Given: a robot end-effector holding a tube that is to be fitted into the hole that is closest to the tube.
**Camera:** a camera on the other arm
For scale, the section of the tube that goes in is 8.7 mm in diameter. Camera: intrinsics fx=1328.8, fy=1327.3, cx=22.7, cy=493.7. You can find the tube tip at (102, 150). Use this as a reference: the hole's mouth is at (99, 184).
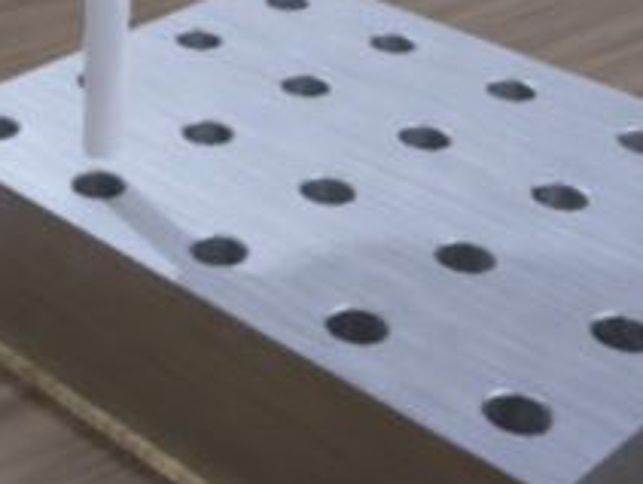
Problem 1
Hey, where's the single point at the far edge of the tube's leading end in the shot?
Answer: (103, 141)
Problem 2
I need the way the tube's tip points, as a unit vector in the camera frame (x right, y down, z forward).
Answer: [0.01, 0.73, 0.68]
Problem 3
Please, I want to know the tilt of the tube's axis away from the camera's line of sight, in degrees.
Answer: 61°
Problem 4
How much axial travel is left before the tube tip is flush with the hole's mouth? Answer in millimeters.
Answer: 7.3 mm
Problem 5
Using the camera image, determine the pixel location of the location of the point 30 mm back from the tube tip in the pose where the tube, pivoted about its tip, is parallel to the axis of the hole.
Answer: (108, 14)
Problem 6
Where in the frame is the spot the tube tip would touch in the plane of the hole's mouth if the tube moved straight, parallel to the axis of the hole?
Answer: (101, 181)
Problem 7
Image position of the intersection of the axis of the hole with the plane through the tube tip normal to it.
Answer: (100, 153)
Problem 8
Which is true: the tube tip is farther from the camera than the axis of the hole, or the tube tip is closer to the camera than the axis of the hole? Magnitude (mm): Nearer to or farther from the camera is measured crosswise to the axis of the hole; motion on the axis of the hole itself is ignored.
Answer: Farther, 1.3 mm
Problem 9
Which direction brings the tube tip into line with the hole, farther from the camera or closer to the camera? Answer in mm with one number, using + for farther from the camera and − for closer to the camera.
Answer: -1.3
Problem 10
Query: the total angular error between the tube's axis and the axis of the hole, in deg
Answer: 0°
